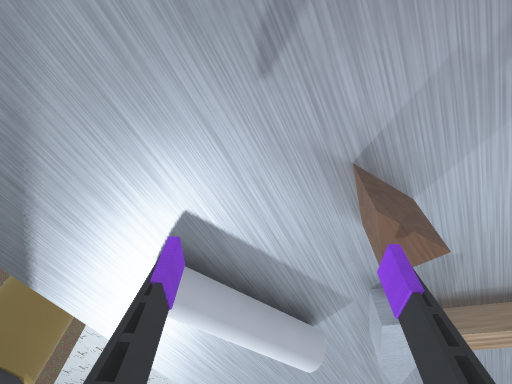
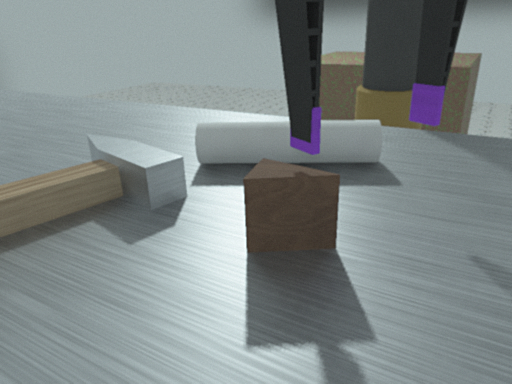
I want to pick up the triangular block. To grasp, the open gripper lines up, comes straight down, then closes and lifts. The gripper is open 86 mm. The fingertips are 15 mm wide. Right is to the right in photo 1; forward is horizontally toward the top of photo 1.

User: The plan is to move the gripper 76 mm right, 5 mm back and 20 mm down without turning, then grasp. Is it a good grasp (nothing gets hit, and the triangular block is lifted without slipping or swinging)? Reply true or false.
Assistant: true
